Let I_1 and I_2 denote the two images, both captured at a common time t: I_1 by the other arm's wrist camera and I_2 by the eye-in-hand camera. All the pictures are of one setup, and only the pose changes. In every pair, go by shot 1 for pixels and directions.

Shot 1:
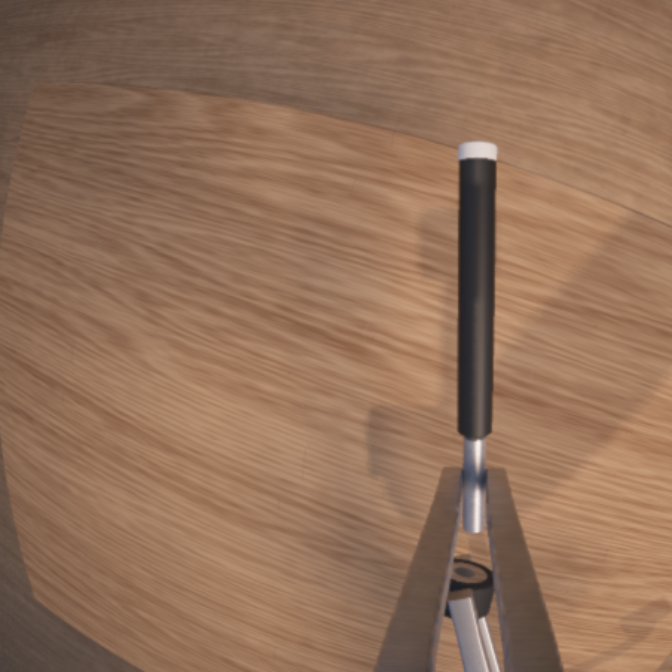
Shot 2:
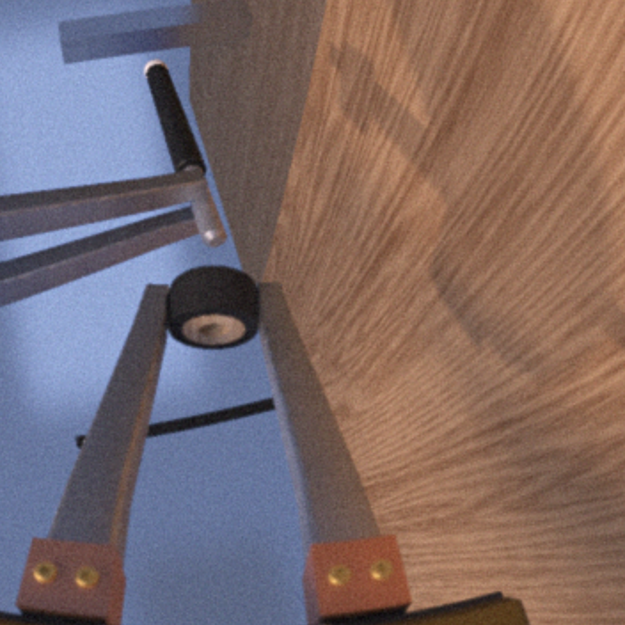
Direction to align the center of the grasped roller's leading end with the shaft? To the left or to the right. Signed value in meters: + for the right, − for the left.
0.0034
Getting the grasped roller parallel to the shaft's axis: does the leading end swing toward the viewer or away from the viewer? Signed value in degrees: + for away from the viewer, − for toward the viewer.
-13
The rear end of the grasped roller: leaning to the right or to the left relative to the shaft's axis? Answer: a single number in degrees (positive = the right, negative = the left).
-11
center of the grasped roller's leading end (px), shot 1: [464, 572]
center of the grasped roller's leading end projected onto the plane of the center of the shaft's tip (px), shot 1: [464, 537]

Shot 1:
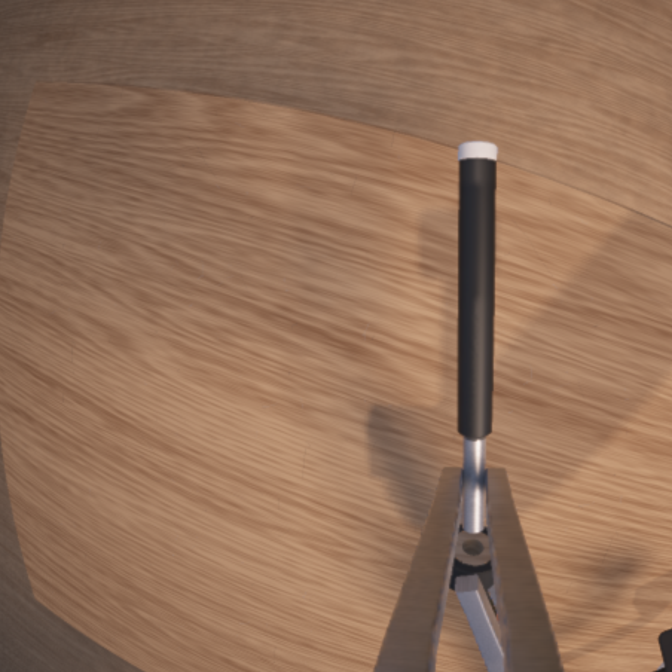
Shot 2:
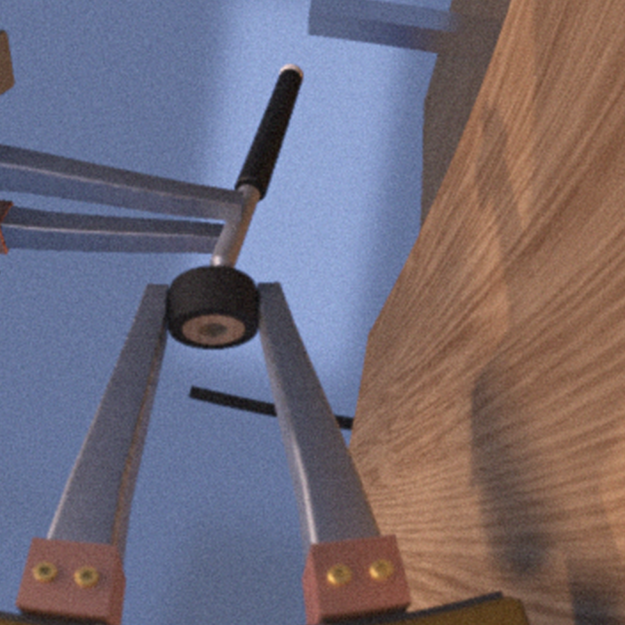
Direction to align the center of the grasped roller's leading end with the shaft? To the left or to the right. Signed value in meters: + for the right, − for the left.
0.0000
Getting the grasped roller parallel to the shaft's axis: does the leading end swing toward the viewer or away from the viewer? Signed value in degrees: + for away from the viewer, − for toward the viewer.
17
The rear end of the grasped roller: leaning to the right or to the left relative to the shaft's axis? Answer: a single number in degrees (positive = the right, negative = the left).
-8
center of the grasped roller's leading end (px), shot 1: [472, 547]
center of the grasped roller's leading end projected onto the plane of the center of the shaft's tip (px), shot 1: [473, 530]

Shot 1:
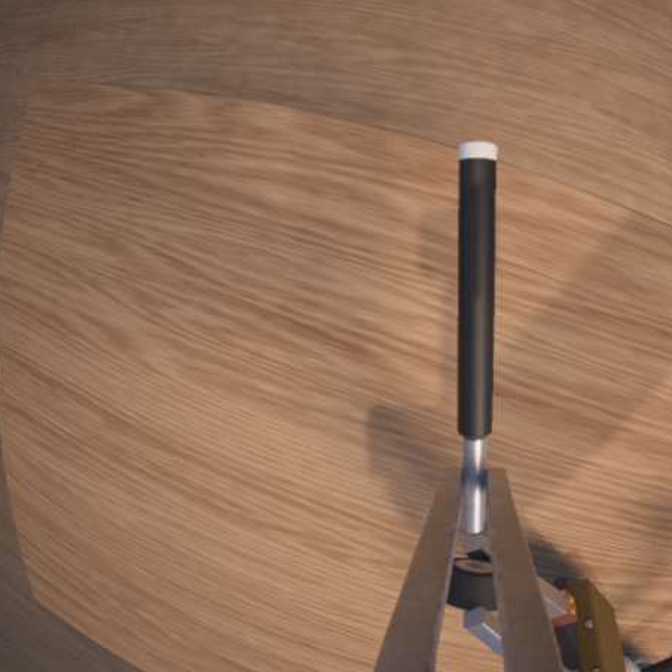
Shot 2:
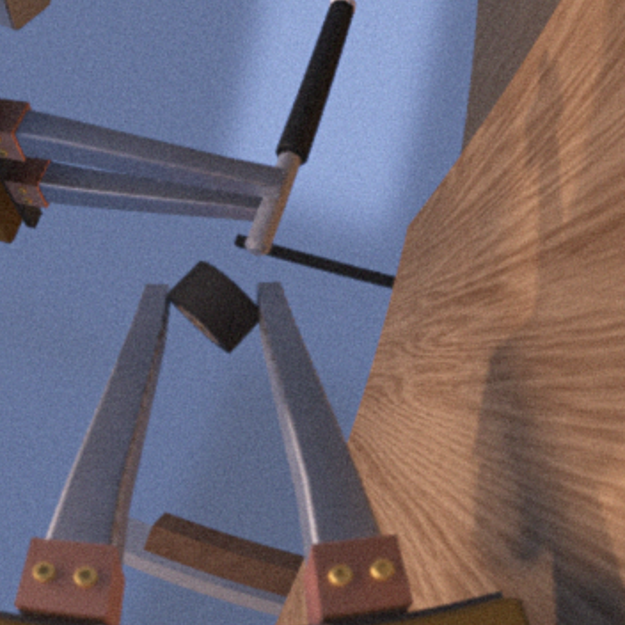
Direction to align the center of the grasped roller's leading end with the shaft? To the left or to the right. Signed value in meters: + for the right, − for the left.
-0.0019
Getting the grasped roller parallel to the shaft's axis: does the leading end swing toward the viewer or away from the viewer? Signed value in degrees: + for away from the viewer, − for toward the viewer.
-23
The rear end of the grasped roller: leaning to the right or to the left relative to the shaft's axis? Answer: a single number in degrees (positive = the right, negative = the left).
-8
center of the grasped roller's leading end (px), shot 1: [476, 565]
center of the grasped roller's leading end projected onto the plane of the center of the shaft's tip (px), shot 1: [477, 534]

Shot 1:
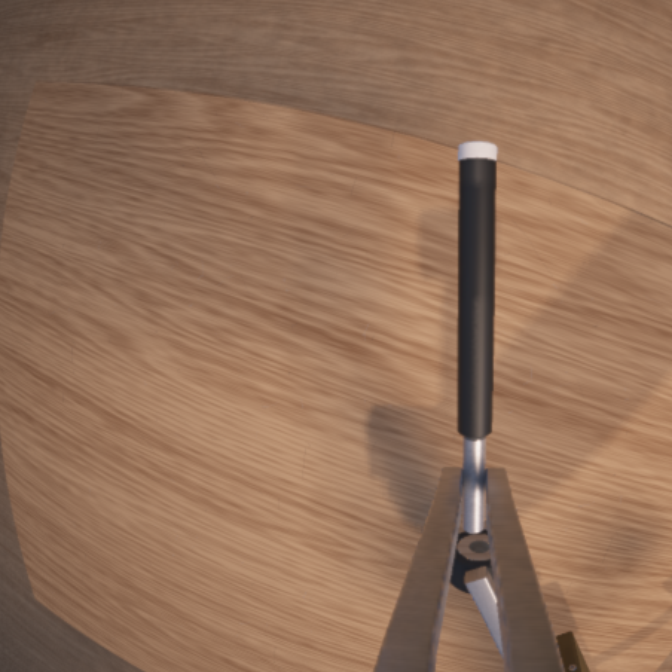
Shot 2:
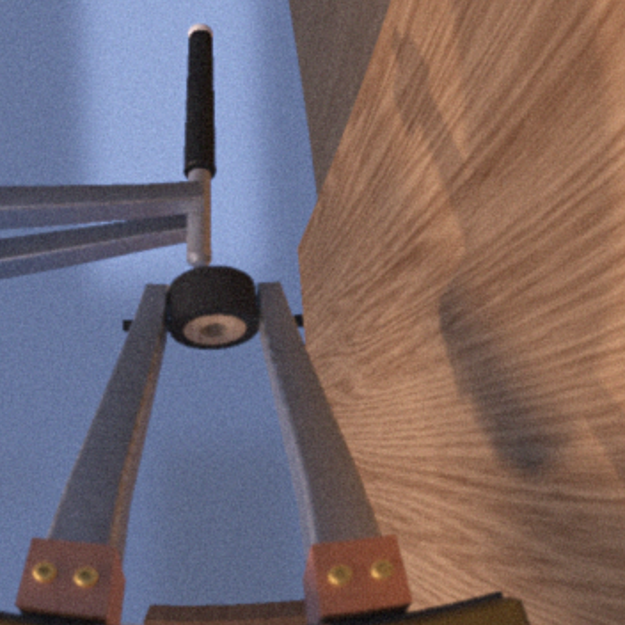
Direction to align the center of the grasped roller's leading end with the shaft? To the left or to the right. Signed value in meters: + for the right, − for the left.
-0.0029
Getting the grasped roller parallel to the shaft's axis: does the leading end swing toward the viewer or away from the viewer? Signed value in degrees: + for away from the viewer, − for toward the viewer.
3
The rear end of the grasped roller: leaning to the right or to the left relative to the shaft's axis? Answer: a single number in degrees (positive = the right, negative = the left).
0
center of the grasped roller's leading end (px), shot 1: [479, 546]
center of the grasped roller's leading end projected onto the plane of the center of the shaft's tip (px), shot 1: [480, 525]

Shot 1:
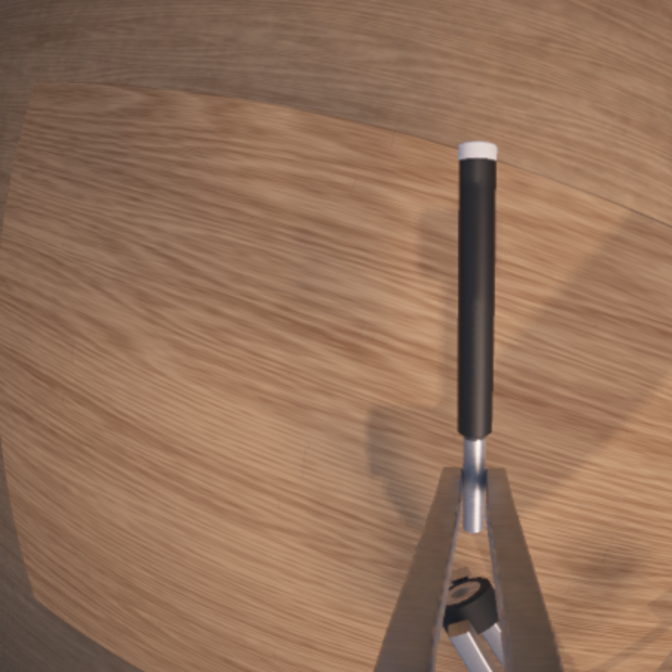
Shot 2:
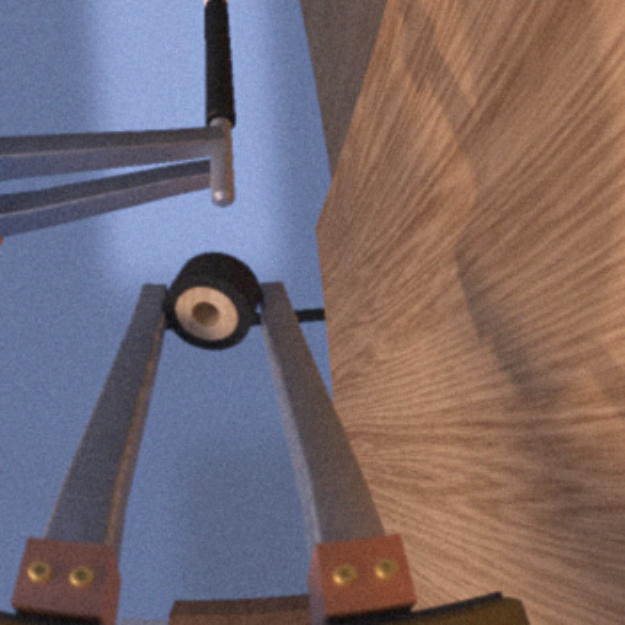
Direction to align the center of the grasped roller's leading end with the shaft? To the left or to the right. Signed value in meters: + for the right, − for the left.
0.0054
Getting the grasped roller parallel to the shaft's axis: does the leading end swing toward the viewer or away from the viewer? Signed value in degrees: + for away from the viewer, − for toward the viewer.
-16
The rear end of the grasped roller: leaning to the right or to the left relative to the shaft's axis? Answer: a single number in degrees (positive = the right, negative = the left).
25
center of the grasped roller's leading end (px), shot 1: [460, 592]
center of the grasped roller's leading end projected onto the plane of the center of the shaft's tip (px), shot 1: [460, 533]
